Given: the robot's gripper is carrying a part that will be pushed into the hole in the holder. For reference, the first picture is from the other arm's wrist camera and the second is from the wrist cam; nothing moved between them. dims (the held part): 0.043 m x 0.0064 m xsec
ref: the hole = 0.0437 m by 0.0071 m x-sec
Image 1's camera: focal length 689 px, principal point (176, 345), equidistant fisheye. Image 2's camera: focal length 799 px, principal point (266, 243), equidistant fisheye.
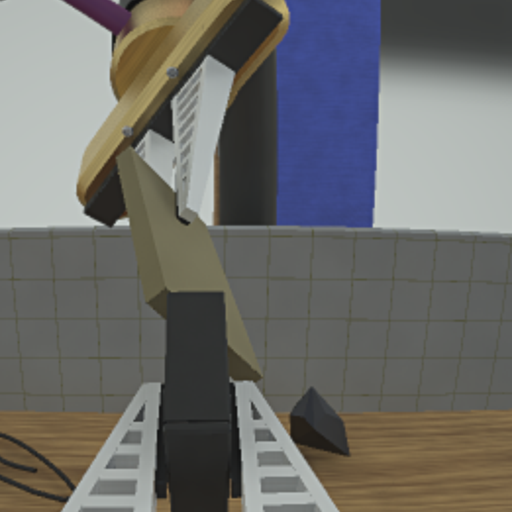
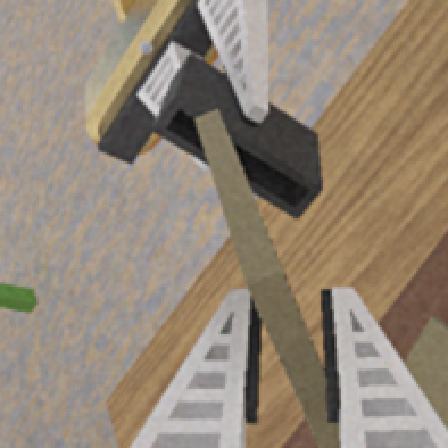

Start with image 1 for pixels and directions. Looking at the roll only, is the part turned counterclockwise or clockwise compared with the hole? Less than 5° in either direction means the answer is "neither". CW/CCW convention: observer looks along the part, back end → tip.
Clockwise
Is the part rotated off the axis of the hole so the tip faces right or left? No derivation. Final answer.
Right
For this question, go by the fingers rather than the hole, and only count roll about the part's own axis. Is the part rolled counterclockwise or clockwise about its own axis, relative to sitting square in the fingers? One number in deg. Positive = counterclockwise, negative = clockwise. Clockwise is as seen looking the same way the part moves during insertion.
17.8
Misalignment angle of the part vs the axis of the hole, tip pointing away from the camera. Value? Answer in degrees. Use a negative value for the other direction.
-7.2
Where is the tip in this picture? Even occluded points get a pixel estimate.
(208, 342)
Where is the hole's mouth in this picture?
(197, 363)
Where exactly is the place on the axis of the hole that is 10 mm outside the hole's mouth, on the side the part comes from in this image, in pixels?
(197, 334)
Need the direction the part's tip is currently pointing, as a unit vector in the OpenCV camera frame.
[0.16, 0.64, -0.76]
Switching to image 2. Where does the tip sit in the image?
(235, 183)
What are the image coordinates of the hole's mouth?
(238, 159)
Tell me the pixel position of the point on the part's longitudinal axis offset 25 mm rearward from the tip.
(250, 223)
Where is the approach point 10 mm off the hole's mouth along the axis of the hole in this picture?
(236, 176)
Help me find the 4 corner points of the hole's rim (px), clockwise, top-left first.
(178, 108), (310, 190), (295, 208), (165, 128)
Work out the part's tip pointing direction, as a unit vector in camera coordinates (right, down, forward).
[-0.18, -0.46, 0.87]
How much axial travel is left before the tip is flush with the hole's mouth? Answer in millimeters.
8 mm
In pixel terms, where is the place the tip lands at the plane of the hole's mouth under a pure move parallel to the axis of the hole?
(237, 169)
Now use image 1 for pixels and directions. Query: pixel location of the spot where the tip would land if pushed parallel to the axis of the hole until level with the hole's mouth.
(209, 366)
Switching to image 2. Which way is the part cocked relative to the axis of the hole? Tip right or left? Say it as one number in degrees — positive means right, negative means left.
-10.8
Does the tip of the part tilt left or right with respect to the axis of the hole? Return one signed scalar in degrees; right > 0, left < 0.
-10.8
